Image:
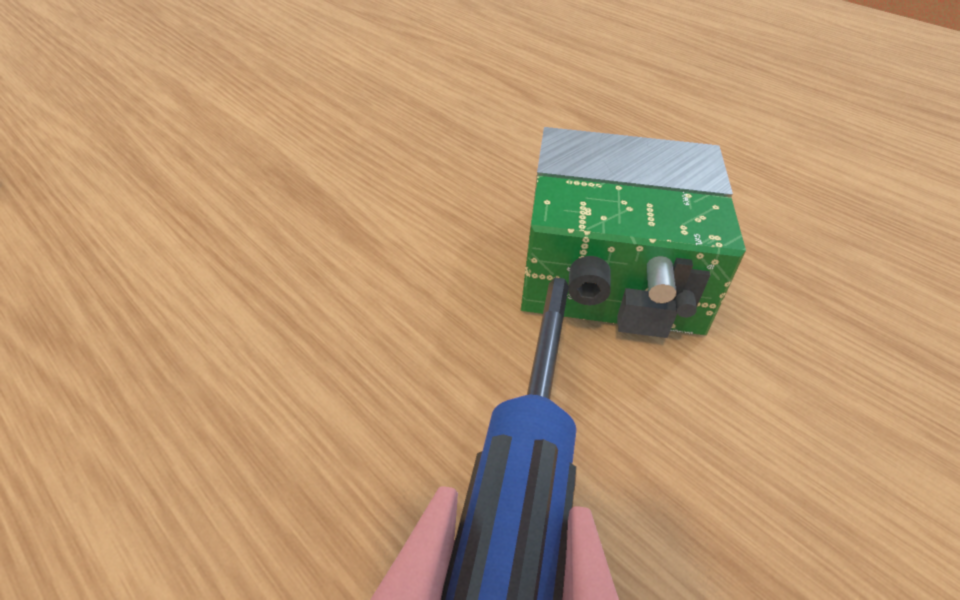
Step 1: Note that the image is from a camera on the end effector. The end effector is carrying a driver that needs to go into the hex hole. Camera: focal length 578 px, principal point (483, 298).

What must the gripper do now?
Swing the driver's back end 3.8° right, pivoting on its tip. Move the driver 6.1 mm right and 1.7 mm away from the camera. Then push it straight in.

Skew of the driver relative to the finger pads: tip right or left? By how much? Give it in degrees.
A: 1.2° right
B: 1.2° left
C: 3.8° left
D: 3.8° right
D

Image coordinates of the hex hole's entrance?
(589, 290)

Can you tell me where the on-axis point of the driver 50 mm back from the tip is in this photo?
(515, 518)

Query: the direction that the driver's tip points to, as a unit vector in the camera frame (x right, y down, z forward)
[0.21, -0.68, 0.70]

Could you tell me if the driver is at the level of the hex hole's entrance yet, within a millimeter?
yes

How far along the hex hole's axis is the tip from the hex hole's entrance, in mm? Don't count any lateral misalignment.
0.3 mm
